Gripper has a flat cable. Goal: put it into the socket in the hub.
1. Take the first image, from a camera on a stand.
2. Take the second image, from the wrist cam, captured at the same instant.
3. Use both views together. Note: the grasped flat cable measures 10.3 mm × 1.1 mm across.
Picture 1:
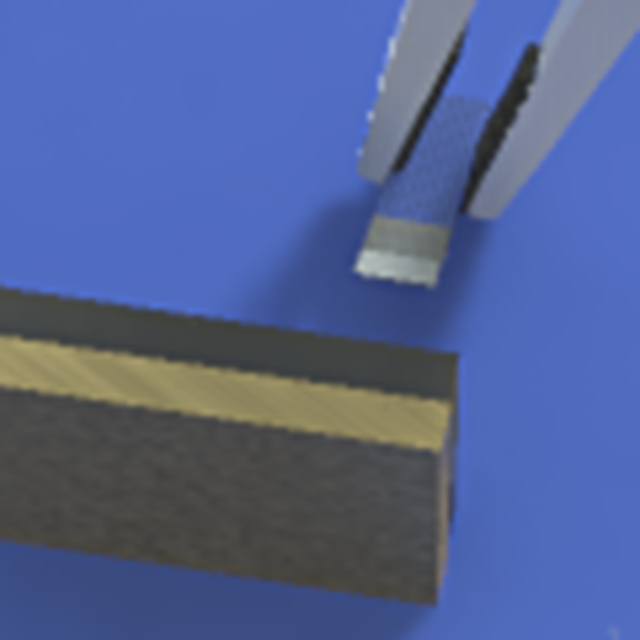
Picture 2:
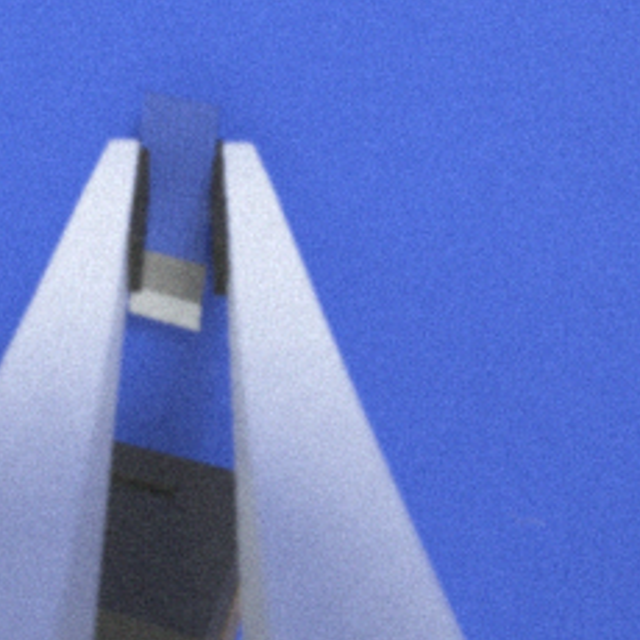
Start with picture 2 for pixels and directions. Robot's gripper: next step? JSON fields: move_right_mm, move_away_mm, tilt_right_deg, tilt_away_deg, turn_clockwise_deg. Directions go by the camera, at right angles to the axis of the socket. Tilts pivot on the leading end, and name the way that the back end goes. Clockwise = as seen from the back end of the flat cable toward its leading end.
{"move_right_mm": -3.7, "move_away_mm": 1.3, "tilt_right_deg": -3, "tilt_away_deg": 0, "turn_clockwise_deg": -2}
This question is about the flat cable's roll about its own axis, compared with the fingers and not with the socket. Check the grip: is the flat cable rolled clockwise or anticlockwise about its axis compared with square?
clockwise
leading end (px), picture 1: (394, 281)
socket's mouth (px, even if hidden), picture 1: (322, 449)
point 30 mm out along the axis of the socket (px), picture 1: (367, 267)
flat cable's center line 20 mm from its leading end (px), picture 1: (430, 168)
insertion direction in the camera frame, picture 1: [-0.17, 0.72, -0.67]
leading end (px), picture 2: (164, 318)
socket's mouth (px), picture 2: (137, 483)
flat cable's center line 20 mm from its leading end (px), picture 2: (174, 188)
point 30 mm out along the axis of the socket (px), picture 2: (138, 303)
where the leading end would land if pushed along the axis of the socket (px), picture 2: (162, 489)
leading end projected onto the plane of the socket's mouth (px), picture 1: (353, 454)
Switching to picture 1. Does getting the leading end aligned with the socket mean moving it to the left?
yes
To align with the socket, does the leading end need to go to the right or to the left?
left
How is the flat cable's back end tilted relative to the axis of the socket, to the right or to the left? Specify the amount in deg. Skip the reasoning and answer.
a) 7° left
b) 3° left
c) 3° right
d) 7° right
c
